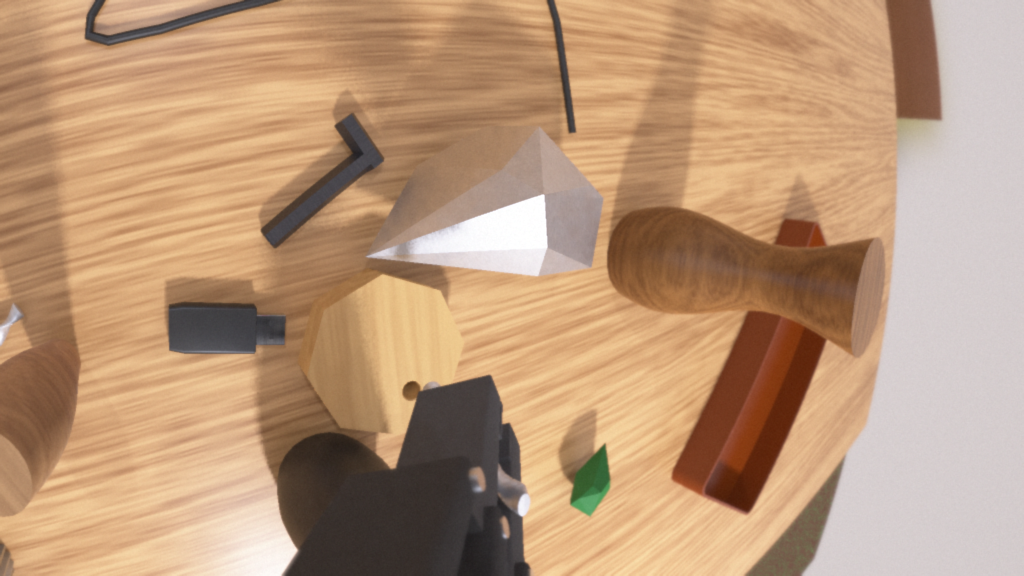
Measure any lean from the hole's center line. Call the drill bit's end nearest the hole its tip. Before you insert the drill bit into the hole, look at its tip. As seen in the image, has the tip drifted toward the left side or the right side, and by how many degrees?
The right side, 8.0 degrees
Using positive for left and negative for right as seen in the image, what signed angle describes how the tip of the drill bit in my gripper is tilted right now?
-8.0°
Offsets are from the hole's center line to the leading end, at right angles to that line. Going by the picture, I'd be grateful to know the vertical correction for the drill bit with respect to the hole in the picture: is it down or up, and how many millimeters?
Down, 17.3 mm
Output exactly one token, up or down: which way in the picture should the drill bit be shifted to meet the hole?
down
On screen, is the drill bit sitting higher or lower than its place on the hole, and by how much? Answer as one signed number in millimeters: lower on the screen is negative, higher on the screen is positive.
+17.3 mm
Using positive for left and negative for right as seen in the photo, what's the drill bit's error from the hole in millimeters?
+9.3 mm
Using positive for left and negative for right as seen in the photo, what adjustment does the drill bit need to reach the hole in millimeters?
-9.3 mm
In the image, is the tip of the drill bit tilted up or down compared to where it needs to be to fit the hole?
up
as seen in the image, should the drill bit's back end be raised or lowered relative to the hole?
it should be raised.
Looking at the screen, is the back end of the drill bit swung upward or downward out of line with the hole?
downward
